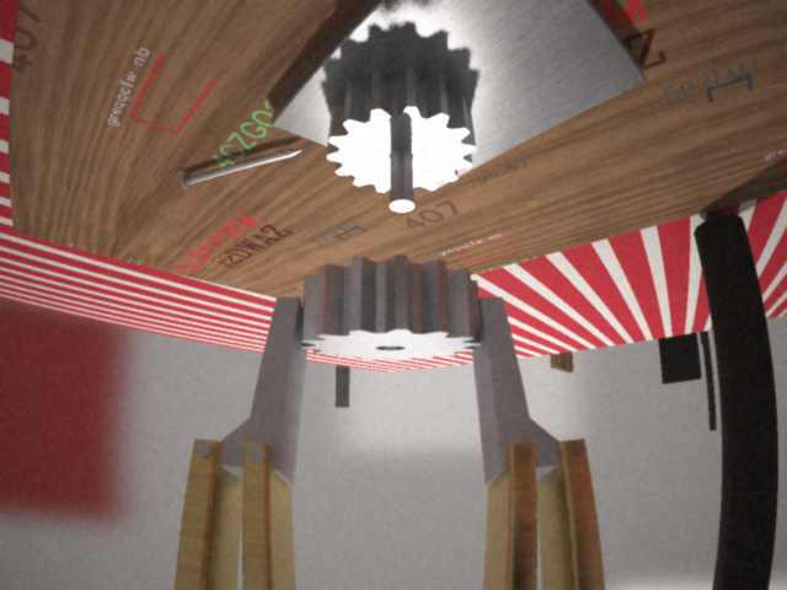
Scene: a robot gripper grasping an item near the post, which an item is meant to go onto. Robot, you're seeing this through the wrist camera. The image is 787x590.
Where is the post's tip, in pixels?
[402, 206]
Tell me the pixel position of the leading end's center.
[390, 287]
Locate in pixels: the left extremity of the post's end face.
[389, 206]
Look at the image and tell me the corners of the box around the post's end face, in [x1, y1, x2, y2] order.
[389, 200, 414, 212]
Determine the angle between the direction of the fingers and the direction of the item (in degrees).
20
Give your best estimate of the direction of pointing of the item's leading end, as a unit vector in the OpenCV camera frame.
[0.00, -0.96, 0.27]
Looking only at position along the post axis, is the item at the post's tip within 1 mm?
No
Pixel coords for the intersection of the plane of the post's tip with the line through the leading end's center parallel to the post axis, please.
[390, 204]
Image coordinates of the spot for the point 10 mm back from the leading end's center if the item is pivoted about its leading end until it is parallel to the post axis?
[390, 317]
